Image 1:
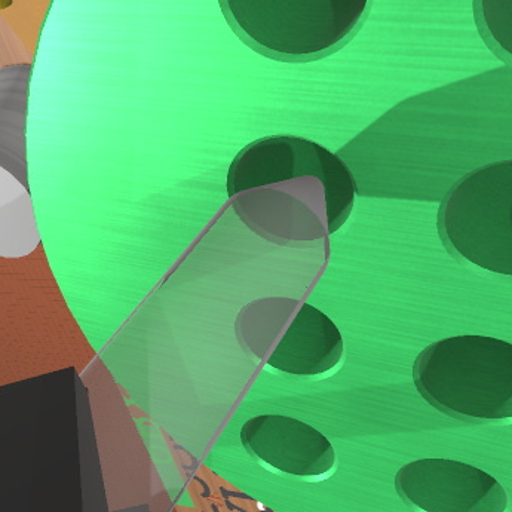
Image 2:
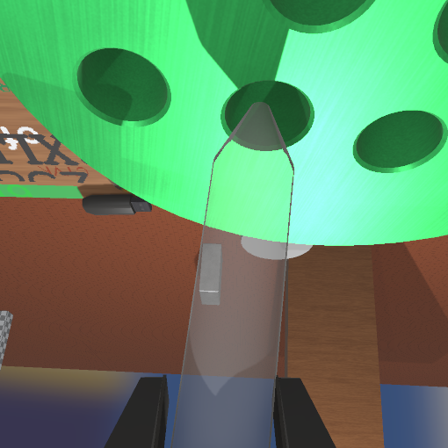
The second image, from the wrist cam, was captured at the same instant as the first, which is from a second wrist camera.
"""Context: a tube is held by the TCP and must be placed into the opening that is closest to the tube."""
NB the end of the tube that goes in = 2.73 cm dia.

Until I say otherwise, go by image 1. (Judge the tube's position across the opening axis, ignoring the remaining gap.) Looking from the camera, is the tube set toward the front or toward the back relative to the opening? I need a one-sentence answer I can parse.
It is set toward the front.
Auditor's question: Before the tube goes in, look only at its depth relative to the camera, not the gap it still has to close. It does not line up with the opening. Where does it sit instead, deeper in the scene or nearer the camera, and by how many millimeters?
Nearer the camera, 5.9 mm
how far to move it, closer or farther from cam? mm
farther, 5.9 mm
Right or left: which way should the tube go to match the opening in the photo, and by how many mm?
Left, 3.6 mm
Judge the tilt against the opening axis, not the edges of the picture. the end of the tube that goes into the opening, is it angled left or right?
right
